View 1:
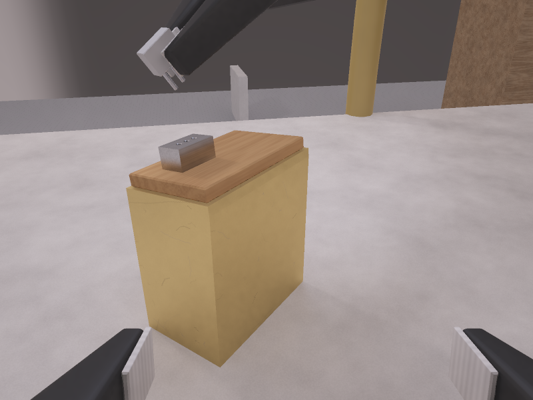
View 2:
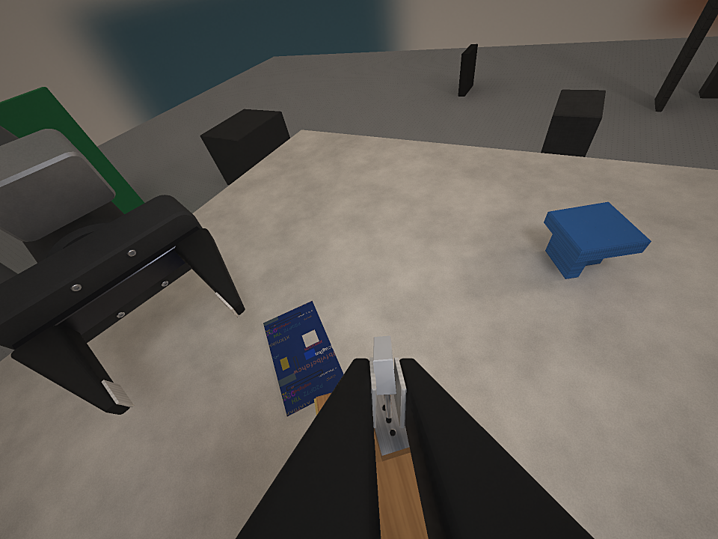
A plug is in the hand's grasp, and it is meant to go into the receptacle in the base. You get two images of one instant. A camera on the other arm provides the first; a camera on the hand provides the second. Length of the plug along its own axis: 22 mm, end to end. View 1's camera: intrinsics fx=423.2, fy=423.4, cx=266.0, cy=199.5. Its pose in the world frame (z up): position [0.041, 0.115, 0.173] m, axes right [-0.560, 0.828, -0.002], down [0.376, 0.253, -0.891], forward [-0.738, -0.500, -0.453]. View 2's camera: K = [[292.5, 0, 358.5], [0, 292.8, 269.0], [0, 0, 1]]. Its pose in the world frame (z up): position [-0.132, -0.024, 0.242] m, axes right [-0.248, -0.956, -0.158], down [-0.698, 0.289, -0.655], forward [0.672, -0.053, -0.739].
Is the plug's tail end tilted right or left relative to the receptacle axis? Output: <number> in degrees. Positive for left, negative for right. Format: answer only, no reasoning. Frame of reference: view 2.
7
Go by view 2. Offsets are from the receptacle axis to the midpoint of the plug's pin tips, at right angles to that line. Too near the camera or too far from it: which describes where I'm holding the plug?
Too near the camera.
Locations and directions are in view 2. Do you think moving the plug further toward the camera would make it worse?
Yes
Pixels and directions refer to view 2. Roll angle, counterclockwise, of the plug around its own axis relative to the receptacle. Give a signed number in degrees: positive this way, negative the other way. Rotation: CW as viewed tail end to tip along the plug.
-15
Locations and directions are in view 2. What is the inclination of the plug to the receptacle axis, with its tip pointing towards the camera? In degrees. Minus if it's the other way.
34
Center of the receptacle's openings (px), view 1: (186,141)
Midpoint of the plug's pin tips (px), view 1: (183,80)
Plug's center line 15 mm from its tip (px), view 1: (163,54)
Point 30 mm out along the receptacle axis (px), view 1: (175,76)
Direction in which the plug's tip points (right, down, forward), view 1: [0.44, 0.56, 0.70]
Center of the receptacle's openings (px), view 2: (388,419)
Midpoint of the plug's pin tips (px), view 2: (388,405)
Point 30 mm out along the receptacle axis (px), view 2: (389,393)
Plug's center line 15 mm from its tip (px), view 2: (384,366)
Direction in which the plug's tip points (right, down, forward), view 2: [0.12, 0.97, 0.22]
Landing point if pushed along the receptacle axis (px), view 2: (387,428)
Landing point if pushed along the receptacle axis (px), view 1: (192,139)
